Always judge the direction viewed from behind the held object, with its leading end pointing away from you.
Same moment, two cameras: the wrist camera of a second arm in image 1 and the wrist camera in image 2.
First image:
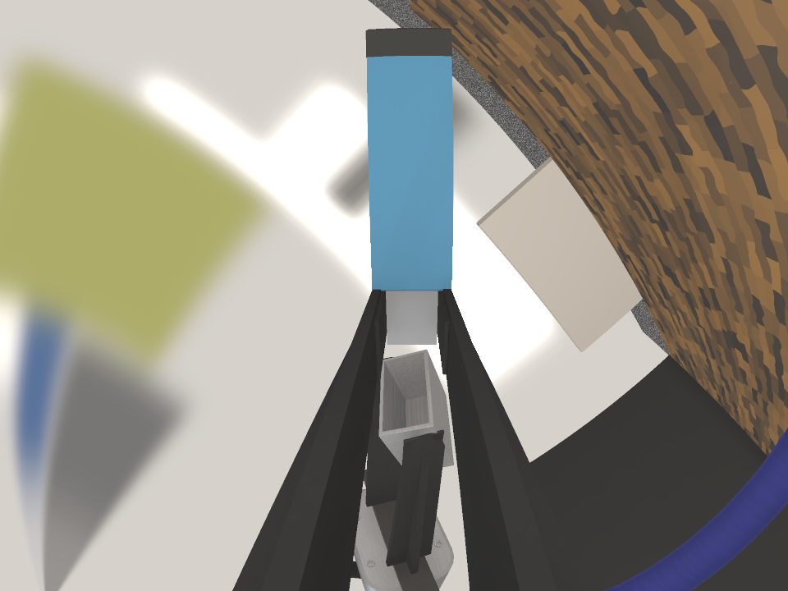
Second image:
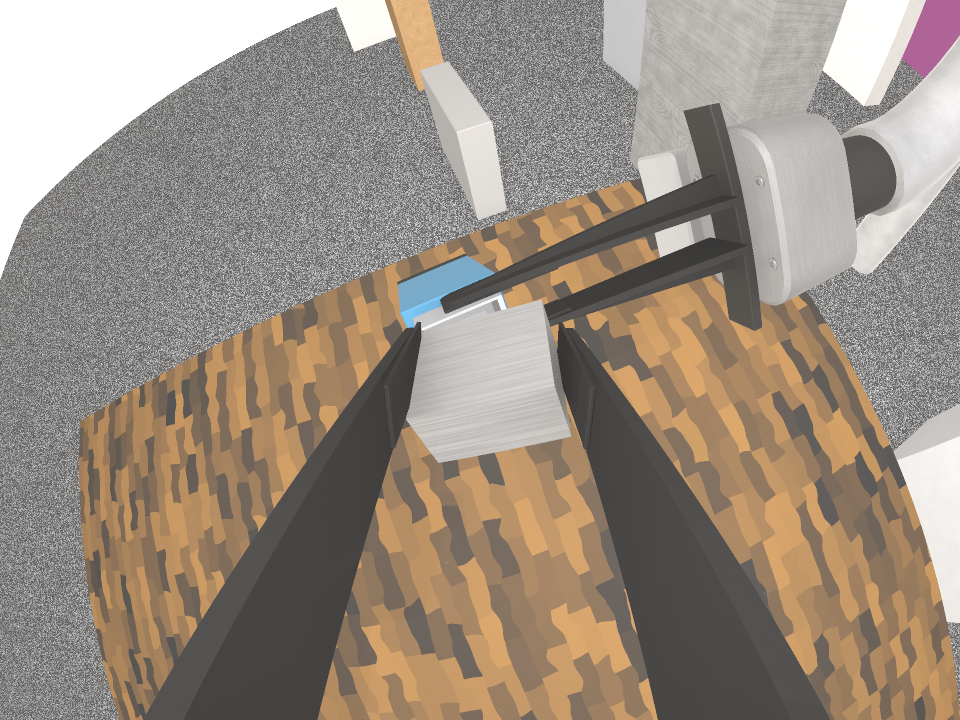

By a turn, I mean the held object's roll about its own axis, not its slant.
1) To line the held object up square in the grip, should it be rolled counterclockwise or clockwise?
clockwise
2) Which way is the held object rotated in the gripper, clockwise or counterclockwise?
counterclockwise
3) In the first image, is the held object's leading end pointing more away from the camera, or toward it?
toward
